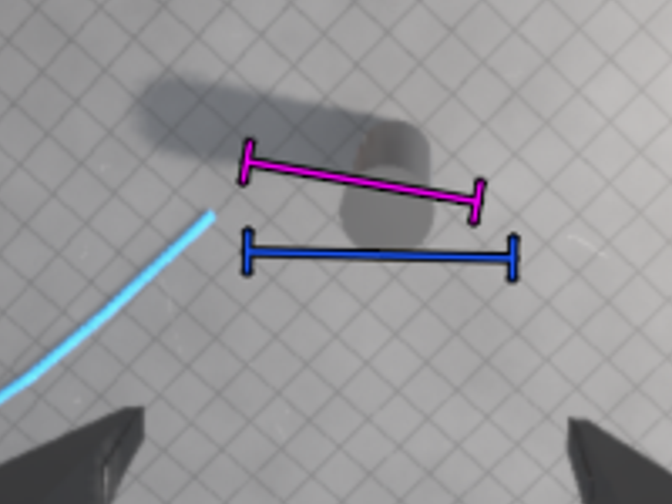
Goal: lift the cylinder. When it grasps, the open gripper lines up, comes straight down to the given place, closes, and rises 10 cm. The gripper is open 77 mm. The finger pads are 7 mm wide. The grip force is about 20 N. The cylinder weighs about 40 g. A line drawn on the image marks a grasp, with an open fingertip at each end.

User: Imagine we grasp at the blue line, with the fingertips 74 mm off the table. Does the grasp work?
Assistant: No
